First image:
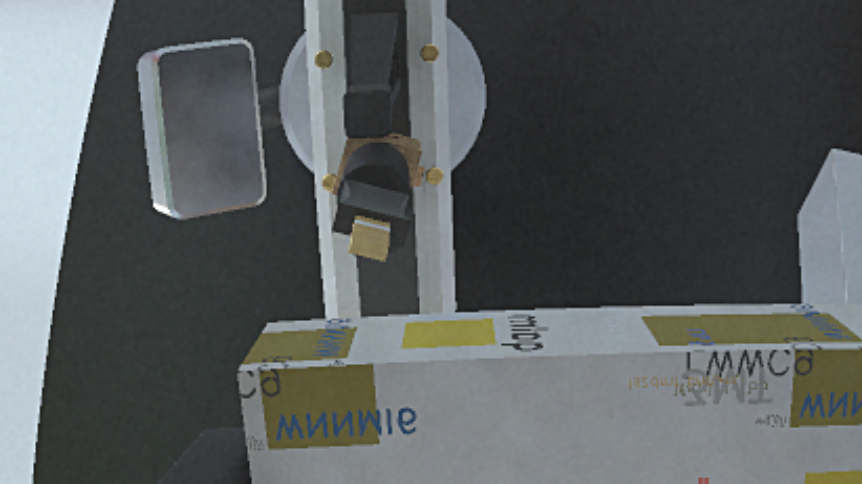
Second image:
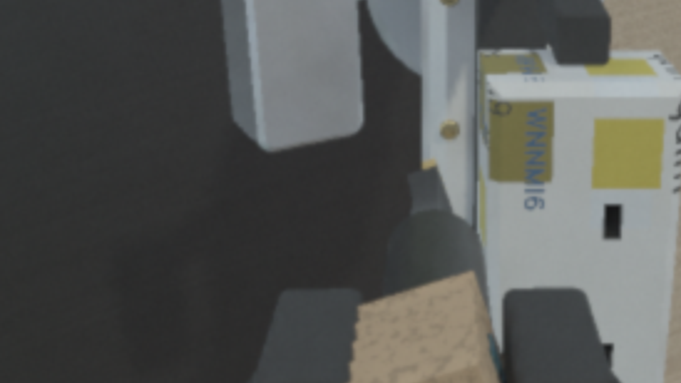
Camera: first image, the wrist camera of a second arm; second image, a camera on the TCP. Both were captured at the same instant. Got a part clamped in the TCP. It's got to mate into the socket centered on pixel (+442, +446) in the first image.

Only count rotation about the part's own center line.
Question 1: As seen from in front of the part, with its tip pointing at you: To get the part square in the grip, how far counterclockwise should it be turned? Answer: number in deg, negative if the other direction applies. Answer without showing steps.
18
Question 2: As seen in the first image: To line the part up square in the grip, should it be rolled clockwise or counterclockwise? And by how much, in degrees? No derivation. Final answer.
Counterclockwise, 18°
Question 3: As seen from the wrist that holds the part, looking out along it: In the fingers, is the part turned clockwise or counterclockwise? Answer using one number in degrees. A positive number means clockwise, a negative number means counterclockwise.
-18
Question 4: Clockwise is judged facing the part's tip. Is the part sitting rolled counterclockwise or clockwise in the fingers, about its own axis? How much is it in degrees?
Clockwise, 18°
